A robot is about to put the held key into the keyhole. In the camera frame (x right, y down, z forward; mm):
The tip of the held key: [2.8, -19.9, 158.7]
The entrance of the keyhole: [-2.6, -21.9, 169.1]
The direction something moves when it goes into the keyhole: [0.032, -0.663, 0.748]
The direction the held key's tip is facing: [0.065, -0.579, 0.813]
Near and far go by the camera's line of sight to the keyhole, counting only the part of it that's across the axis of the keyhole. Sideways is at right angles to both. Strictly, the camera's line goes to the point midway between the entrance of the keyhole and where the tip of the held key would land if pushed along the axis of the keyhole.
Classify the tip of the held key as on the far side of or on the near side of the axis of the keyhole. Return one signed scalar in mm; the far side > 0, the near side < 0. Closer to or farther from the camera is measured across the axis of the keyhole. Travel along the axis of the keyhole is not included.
-5.6

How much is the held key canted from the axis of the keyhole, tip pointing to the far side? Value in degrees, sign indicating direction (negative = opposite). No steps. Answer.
6

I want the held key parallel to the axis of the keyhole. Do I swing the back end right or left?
Right

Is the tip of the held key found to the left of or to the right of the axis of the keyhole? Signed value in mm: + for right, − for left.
5.5
